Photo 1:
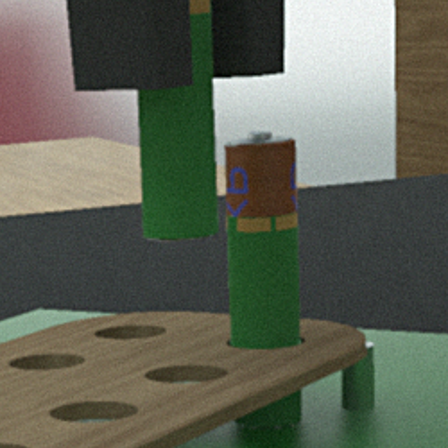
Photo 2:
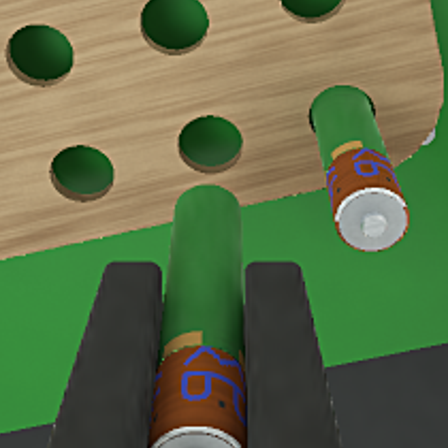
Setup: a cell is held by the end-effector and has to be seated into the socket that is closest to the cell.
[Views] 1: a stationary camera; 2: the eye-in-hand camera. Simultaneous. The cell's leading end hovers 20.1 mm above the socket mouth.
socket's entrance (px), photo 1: [185, 373]
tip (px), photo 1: [180, 235]
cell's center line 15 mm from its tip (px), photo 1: [176, 129]
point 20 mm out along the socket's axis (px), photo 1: [180, 236]
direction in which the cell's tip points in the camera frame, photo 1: [0.08, 0.97, 0.21]
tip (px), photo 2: [207, 212]
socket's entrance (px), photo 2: [210, 145]
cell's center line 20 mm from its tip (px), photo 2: [203, 302]
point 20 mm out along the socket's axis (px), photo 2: [207, 211]
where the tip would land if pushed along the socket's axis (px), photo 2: [210, 145]
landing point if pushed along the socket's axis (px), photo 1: [186, 373]
